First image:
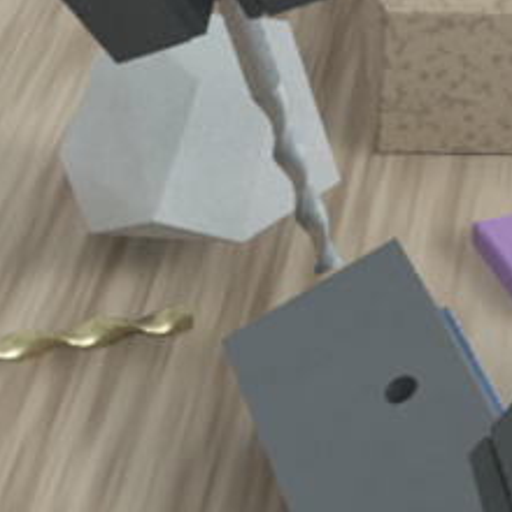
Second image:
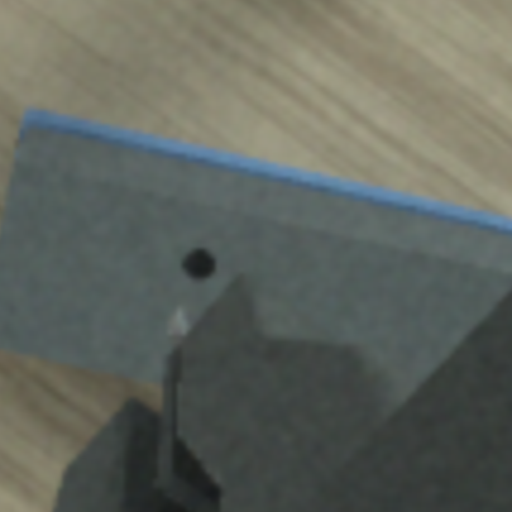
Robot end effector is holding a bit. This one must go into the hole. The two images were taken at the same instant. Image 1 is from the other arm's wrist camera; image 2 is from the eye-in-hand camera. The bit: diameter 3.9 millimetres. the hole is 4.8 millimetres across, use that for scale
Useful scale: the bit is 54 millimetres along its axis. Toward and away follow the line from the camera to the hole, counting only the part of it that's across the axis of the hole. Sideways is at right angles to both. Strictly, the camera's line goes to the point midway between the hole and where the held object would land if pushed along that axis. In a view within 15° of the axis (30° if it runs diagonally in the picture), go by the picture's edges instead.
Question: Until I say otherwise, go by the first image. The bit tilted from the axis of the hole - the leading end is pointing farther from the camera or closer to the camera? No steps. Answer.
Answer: farther
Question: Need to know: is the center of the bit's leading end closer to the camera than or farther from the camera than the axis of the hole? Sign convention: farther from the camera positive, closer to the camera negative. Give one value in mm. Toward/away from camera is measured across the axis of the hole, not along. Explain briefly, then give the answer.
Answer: The first image: leading end at [328, 266], hole at [400, 389]
The second image: leading end at [179, 322], hole at [199, 264]
Let g be the gap along the axis, d the offset away from the first image's camera, and s the offset to the right in the first image
s ≈ 0.8 mm
In the first image it looks 17.8 mm out along the axis: 0.74 g + 0.67 d = 17.8
In the second image it looks -2.3 mm across the axis (right is positive): -0.99 d + 0.14 s = -2.3
Solving: g = 21.8 mm, d = 2.4 mm
So: +2.4
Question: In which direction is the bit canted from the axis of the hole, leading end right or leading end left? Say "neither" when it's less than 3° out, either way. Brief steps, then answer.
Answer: Leading end at [328, 266]
30 mm back along its center line: [264, 83]
If it were straight, that would be at [215, 92]
The difference has a component of 45.9 px right
At about 8.85 px/mm, that's 45.9 / 8.85 = 5.2 mm
Its rear end leans asin(5.2 / 30) = 10° that way, so its leading end points left
So: left
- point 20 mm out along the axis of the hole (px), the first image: [335, 289]
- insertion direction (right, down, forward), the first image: [0.45, 0.58, 0.68]
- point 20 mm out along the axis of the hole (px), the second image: [197, 324]
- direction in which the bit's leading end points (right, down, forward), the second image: [-0.12, -0.19, 0.97]
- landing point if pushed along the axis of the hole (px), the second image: [183, 256]
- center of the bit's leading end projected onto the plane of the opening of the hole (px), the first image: [399, 376]
